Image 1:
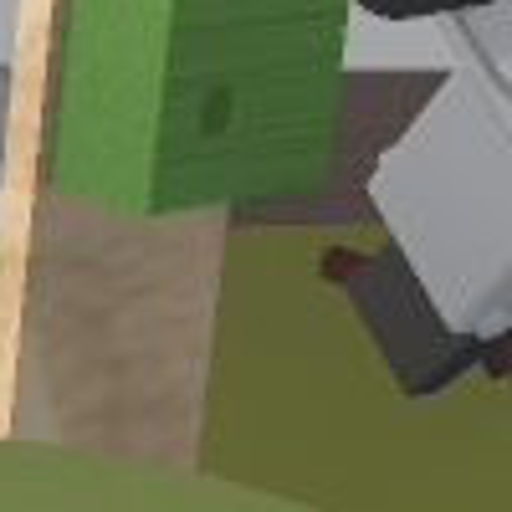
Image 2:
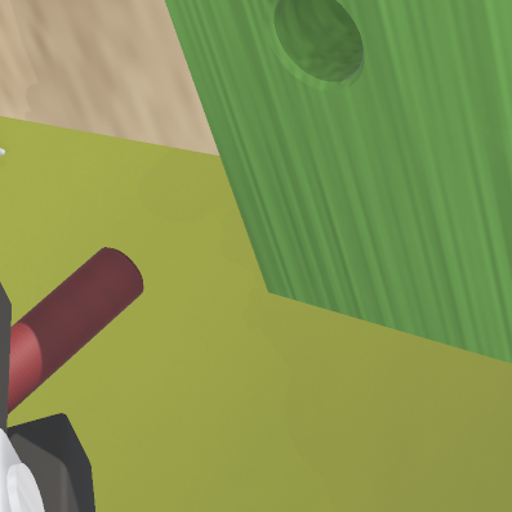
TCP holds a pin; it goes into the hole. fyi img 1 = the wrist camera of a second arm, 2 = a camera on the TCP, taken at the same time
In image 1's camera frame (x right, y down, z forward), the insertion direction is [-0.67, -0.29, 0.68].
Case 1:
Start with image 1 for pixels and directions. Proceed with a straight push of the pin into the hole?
No. Move the pin 13.7 mm up in the image and 23.9 mm closer to the camera. Then slide it straight in.
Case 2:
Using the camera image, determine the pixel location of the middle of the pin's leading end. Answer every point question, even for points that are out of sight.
[329, 261]
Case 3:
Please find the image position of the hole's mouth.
[219, 112]
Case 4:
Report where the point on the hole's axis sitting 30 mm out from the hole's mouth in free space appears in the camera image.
[414, 170]
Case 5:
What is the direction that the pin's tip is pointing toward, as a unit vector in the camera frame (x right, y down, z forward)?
[-0.67, -0.30, 0.68]
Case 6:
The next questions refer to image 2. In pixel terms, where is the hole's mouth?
[312, 38]
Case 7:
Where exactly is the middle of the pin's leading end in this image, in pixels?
[124, 268]
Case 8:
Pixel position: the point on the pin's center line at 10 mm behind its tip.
[36, 346]
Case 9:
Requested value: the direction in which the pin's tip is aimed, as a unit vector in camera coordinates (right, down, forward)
[0.70, -0.62, 0.34]
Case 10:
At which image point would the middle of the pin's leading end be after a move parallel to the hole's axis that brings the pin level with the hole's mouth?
[173, 224]
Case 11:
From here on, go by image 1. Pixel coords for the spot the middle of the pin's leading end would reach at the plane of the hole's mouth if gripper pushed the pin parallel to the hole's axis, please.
[293, 249]
